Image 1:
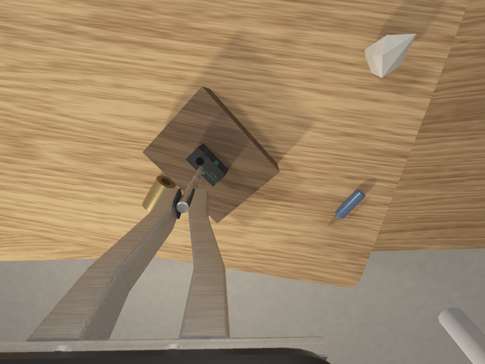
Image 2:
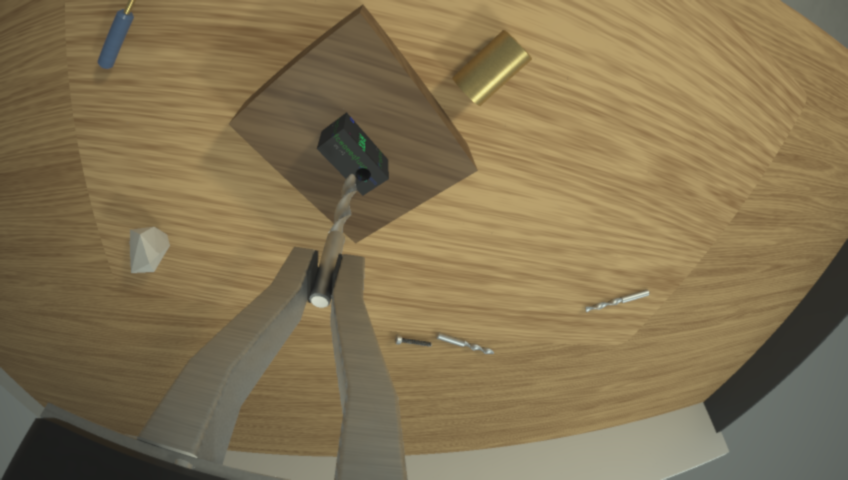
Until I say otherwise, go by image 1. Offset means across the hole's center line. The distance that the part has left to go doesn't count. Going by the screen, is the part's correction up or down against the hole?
The correction is up on the screen.
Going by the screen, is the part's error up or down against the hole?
The error is down on the screen.
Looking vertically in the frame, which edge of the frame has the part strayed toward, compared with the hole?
The bottom edge
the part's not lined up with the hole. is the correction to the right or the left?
to the left
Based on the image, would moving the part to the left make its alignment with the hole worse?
No
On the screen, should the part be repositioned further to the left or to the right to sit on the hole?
It should be repositioned further to the left.
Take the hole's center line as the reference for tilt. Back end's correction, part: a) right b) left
b
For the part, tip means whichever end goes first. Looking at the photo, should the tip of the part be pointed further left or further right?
It should be pointed further right.
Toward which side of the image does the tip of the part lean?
Left
